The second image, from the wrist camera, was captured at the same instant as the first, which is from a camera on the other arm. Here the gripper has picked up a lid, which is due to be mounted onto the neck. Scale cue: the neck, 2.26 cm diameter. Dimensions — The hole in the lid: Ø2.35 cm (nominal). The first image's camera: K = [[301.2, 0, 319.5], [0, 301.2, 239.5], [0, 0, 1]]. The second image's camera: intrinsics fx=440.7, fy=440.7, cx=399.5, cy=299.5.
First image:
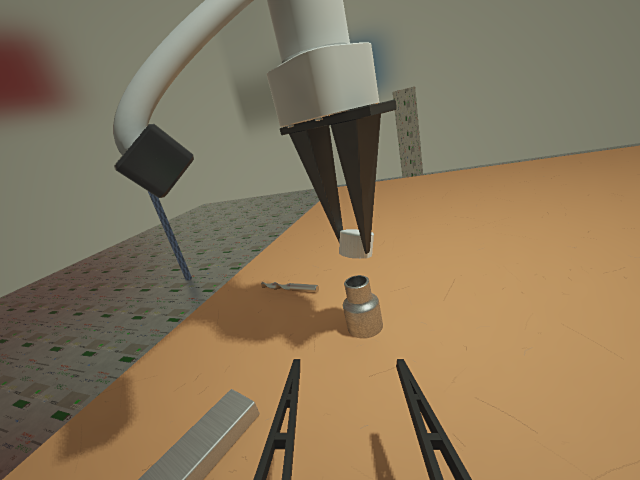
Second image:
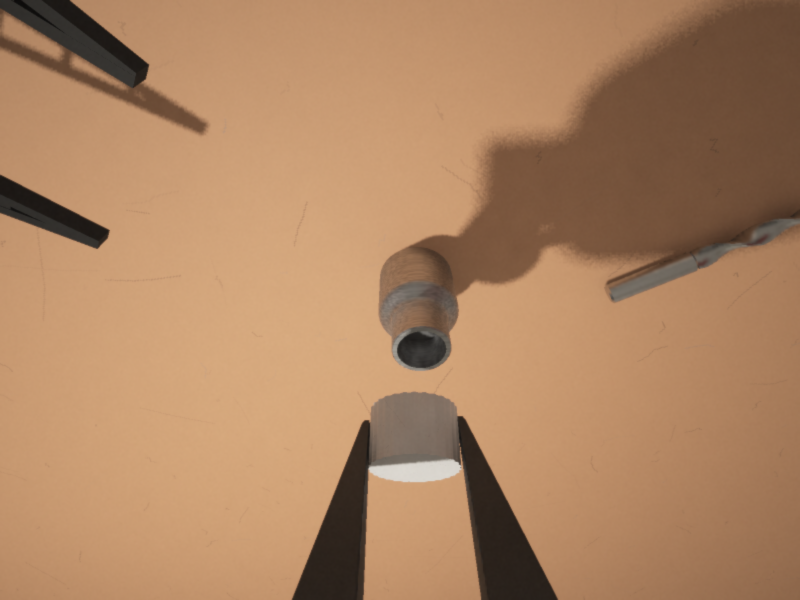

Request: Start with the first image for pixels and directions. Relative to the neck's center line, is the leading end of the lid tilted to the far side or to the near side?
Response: near side
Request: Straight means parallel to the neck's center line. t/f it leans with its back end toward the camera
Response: false
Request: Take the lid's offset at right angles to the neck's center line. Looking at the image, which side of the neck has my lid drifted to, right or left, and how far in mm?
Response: Right, 3.6 mm
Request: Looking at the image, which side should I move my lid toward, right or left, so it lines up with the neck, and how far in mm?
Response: Left, 3.6 mm
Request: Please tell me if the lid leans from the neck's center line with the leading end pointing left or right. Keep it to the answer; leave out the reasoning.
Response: left
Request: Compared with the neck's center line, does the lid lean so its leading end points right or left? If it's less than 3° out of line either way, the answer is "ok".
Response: left
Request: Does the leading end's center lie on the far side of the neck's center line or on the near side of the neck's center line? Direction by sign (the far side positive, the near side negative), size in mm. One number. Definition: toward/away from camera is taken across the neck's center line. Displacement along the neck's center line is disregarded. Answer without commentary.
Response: -2.3
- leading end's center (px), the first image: (355, 254)
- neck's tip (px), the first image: (356, 281)
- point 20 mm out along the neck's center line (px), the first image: (352, 261)
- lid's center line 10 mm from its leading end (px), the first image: (356, 242)
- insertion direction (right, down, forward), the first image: [0.21, 0.91, 0.35]
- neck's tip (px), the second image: (421, 350)
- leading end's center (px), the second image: (413, 410)
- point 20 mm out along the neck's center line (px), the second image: (424, 390)
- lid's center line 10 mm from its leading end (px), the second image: (414, 441)
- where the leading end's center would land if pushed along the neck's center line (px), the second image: (410, 353)
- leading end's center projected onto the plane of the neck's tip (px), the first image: (360, 281)
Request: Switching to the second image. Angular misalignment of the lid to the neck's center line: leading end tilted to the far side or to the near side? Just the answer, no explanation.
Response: near side
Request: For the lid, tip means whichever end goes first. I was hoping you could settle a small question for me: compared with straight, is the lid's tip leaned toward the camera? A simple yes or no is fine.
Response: Yes
